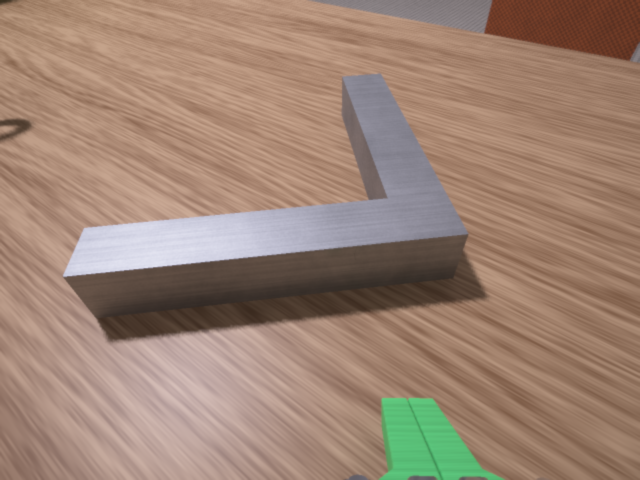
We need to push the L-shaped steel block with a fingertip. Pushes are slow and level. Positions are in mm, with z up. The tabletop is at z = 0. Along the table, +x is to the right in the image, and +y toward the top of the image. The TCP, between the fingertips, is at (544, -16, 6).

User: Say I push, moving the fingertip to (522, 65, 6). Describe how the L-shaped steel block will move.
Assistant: It slides along with almost no turn.

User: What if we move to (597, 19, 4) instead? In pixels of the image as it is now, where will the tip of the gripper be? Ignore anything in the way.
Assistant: (523, 325)

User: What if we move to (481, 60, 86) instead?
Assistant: (214, 92)
